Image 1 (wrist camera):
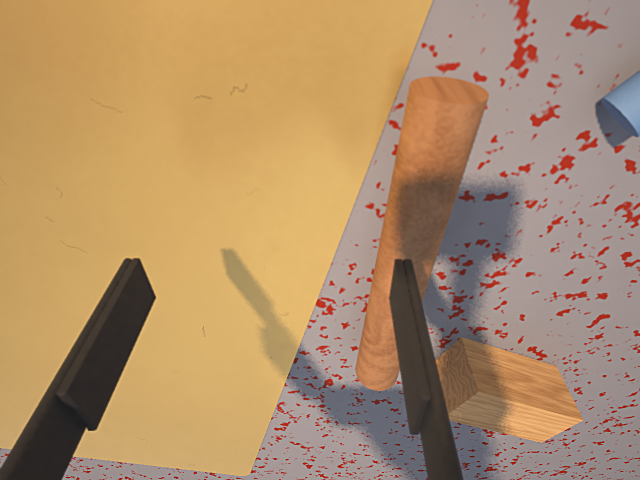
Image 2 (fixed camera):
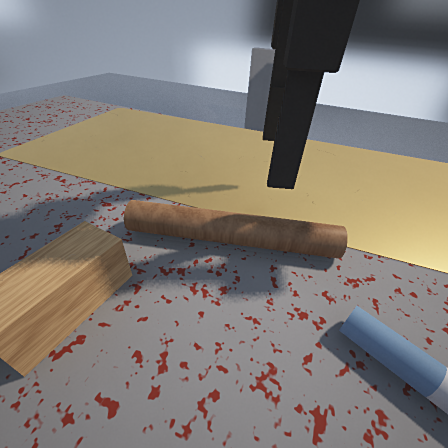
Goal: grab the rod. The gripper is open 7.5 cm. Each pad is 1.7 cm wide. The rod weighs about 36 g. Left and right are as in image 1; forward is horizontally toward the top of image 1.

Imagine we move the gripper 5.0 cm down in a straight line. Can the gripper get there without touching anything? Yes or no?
No
